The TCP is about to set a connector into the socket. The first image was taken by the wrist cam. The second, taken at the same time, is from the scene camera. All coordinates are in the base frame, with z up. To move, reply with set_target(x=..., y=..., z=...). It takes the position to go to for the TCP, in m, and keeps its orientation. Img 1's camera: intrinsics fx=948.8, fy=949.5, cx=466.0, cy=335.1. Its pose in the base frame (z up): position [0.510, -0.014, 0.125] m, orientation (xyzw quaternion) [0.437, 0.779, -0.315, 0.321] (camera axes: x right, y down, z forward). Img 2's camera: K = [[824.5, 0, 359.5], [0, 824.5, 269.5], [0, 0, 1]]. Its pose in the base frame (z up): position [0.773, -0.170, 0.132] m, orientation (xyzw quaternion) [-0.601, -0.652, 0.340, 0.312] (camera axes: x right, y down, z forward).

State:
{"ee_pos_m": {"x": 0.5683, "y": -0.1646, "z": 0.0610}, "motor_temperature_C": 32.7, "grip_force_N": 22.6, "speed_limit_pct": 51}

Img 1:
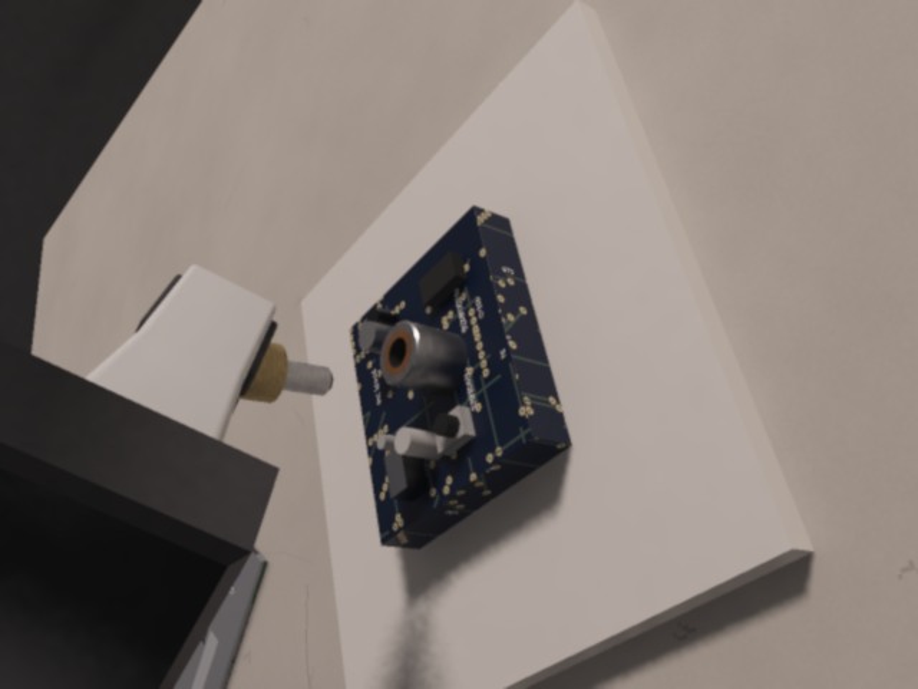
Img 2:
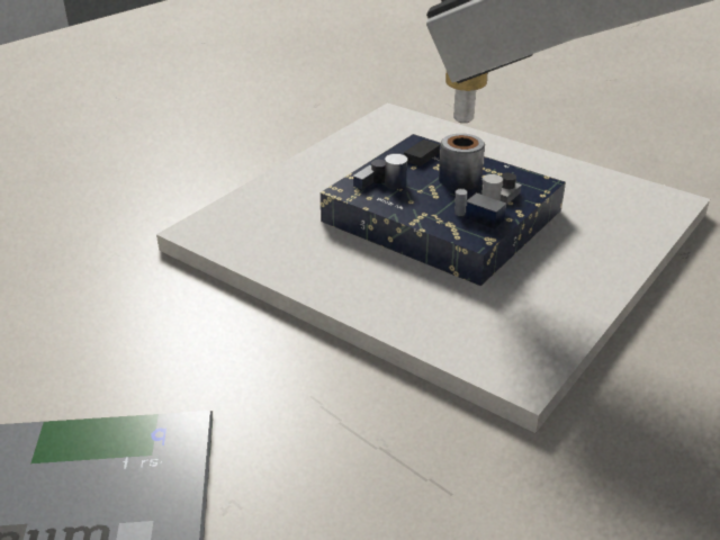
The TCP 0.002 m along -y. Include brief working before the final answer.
Now at {"x": 0.5683, "y": -0.1646, "z": 0.0610}
Move by {"x": 0.0000, "y": -0.0020, "z": 0.0000}
x: 0.5683 + 0.0000 = 0.5683
y: -0.1646 - 0.0020 = -0.1666
z: 0.0610 + 0.0000 = 0.0610
Final answer: set_target(x=0.5683, y=-0.1666, z=0.0610)
